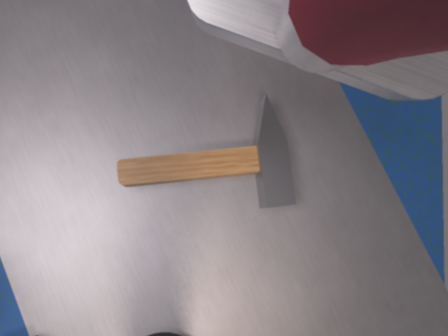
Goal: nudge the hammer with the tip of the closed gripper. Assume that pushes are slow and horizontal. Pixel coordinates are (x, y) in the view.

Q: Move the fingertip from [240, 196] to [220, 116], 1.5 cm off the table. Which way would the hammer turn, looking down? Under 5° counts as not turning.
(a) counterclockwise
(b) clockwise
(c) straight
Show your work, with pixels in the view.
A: In the view, it goes mostly up.
The center of mass is at [264, 162].
The push's line passes left of the center of mass.
Pushing up, left of the center of mass, turns it clockwise.
Answer: b
